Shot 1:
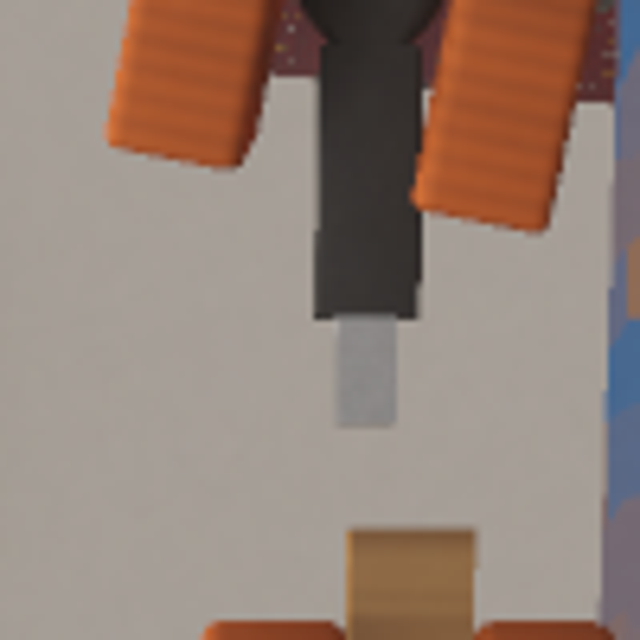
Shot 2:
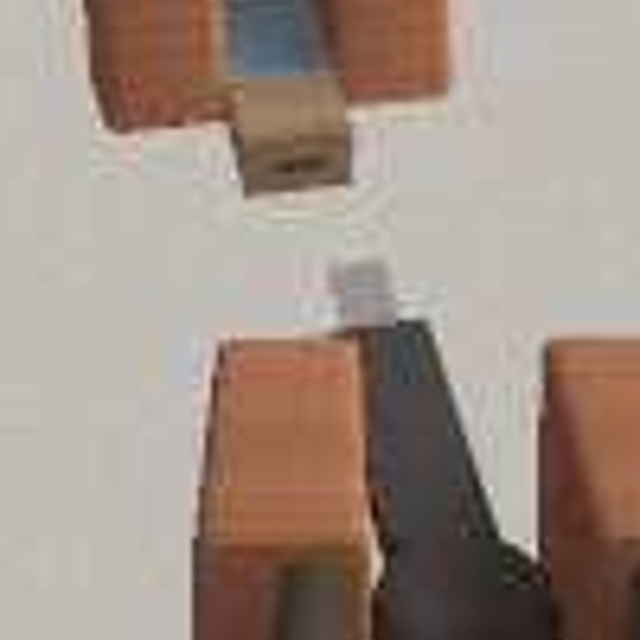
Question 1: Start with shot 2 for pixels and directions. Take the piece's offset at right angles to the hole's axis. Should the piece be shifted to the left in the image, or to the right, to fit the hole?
It should be shifted to the left.
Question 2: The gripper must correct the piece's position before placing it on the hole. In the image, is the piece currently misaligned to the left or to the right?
To the right
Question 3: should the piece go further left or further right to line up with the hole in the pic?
further left
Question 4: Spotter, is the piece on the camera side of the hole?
No
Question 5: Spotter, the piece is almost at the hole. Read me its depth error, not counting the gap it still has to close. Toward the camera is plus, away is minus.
-5.2 mm
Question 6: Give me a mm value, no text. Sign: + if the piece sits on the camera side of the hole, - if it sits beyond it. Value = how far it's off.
-5.2
